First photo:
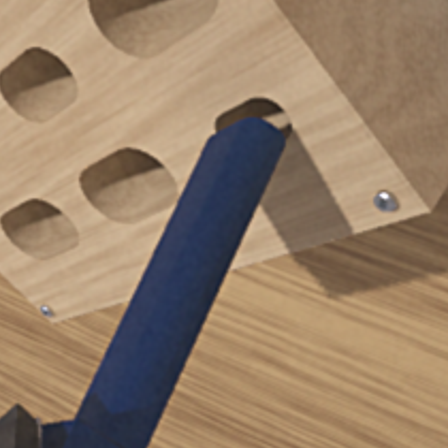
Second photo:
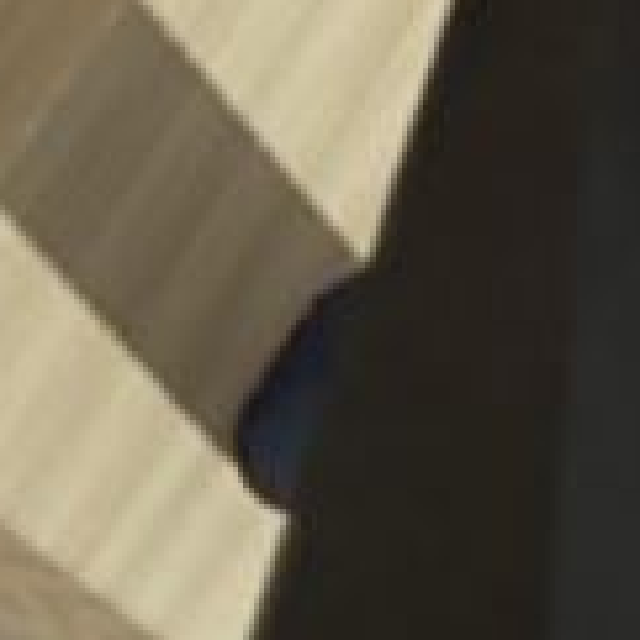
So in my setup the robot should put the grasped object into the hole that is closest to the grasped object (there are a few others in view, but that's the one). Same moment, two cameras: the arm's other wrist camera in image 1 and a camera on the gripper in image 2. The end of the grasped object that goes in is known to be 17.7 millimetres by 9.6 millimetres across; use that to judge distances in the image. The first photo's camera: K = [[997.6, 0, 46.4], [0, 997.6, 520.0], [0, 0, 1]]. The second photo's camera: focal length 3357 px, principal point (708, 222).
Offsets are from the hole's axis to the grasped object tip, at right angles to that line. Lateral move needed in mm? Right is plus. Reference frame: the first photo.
-0.7 mm
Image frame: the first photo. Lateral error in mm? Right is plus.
0.7 mm
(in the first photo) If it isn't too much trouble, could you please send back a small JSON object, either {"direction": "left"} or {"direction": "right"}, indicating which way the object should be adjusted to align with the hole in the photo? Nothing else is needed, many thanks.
{"direction": "left"}
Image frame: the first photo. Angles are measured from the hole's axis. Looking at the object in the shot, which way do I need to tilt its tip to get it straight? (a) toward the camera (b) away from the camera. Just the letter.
b
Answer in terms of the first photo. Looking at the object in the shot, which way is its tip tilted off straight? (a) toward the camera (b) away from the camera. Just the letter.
a
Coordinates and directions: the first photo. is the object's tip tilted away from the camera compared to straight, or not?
no
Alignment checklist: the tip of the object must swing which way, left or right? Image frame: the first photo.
right
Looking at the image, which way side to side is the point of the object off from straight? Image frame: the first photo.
Left
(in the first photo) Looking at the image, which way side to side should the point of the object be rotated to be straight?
Right
